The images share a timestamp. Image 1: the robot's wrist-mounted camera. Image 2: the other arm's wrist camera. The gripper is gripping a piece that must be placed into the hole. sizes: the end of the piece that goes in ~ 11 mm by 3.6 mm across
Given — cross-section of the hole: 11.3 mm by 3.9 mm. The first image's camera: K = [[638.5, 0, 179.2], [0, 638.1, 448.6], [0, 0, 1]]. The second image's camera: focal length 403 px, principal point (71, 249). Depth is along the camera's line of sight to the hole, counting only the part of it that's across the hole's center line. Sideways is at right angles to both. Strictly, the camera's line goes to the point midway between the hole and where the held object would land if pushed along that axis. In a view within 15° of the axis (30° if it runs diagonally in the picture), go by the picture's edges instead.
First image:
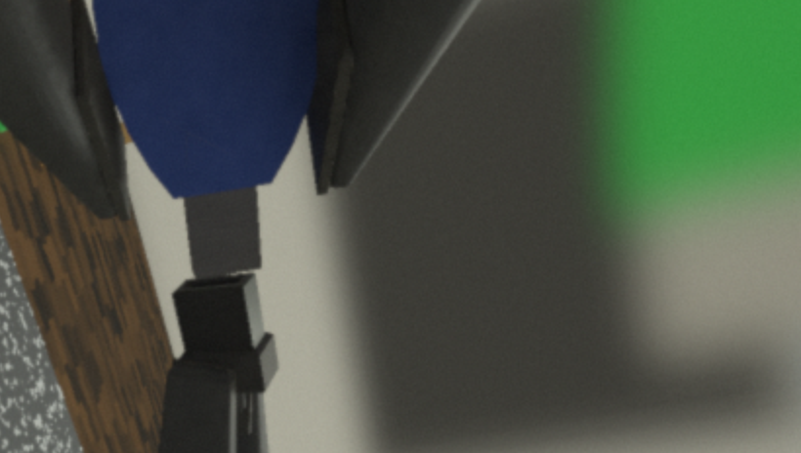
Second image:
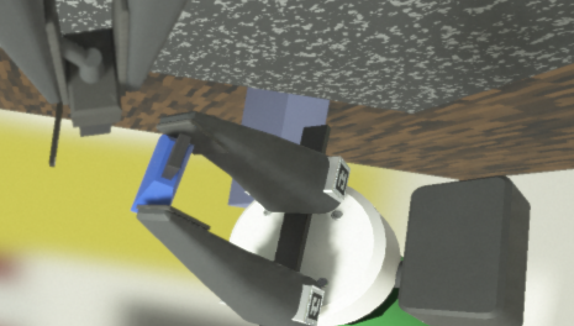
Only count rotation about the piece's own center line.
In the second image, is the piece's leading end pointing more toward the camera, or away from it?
toward
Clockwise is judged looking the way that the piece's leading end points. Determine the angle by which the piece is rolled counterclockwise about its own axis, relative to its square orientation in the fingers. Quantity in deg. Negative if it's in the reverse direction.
7
